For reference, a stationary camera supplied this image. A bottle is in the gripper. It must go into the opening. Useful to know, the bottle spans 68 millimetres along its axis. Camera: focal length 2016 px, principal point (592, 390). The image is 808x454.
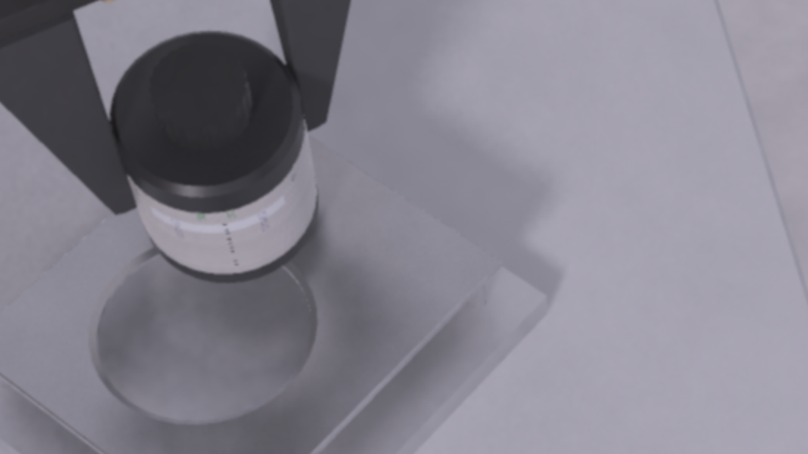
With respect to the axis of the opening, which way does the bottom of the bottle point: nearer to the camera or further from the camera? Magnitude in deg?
9.3° further
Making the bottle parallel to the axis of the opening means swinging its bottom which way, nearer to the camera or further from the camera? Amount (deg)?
9.3° nearer
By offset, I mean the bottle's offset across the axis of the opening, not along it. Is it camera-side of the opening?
No.
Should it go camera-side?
Yes.
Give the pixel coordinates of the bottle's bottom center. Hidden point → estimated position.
(231, 207)
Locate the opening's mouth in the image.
(203, 326)
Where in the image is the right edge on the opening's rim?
(307, 300)
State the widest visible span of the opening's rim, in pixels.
216
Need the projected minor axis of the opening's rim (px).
175
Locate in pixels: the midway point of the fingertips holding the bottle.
(220, 165)
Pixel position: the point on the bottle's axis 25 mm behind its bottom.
(220, 165)
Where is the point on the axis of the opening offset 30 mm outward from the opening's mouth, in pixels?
(185, 264)
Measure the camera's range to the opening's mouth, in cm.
57.4 cm
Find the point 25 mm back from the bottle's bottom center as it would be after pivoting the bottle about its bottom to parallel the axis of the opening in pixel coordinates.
(218, 153)
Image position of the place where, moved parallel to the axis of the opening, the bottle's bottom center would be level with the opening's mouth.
(234, 217)
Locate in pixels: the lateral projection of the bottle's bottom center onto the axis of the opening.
(200, 316)
